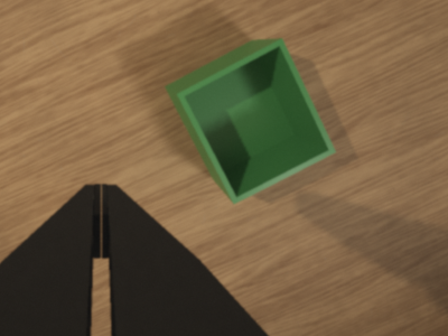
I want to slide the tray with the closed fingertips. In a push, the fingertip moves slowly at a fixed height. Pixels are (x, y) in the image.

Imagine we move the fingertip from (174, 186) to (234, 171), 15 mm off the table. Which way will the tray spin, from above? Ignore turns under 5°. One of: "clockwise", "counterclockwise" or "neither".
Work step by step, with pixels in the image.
In the image, it goes mostly right.
The center of mass is at (241, 115).
The push's line passes below the center of mass.
Pushing right, below the center of mass, turns it counterclockwise.
Answer: counterclockwise
